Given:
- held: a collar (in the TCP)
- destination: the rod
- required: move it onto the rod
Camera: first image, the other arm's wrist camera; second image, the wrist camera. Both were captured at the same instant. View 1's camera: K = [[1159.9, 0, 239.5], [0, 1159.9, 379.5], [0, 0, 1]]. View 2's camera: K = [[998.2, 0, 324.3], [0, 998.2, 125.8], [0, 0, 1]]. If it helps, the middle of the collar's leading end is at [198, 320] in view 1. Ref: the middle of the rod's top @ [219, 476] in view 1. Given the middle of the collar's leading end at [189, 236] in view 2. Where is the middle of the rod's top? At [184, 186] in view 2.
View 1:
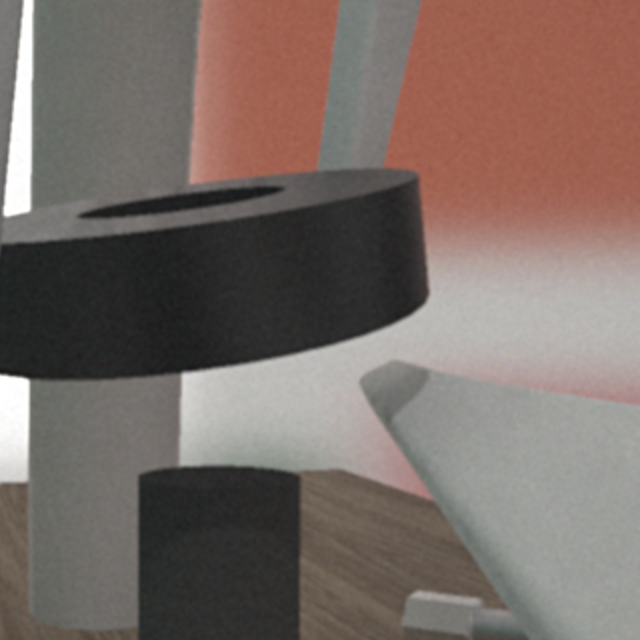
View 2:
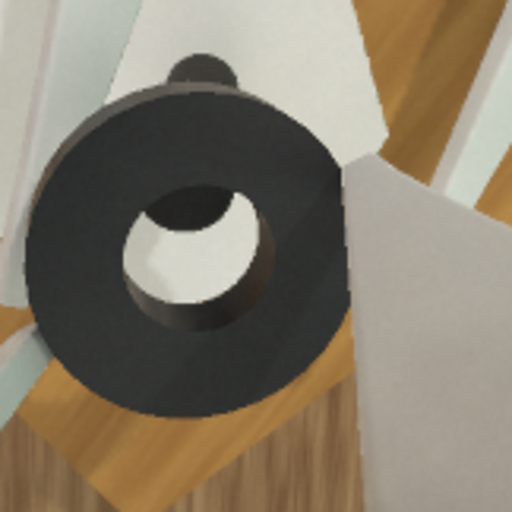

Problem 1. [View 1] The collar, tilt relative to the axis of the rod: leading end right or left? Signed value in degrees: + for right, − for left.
8
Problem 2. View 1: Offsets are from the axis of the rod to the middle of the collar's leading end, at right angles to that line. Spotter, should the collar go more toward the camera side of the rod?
Yes
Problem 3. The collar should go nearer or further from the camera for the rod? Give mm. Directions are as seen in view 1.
Nearer, 2 mm.
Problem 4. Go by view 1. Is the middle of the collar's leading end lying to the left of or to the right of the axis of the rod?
Left
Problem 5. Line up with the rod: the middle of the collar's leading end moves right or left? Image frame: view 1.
Right
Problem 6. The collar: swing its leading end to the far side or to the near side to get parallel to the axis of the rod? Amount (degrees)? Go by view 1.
Near side, 10°
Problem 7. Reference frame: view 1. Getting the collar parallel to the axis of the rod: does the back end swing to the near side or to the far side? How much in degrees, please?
Far side, 10°
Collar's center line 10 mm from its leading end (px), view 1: [183, 216]
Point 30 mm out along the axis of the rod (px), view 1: [221, 158]
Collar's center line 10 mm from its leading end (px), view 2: [199, 256]
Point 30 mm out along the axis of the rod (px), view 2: [170, 266]
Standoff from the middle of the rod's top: 15 mm
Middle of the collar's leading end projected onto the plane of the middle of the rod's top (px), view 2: [194, 199]
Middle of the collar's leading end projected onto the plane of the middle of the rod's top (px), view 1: [197, 473]
